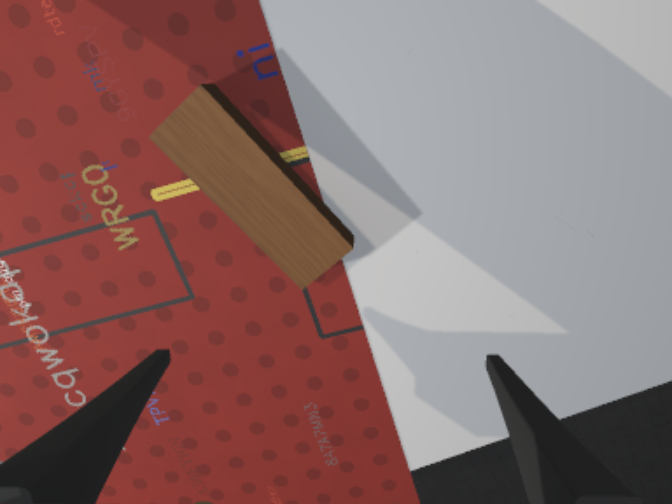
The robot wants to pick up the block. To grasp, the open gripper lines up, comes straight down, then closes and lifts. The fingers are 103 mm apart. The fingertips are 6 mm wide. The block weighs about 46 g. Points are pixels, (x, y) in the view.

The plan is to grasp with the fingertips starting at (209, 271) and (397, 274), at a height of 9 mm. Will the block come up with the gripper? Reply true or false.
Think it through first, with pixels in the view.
Way in: clear.
The fingers overlap it by 11 mm from their tips.
They only catch its edge, so the first finger pushes it aside.
Answer: false
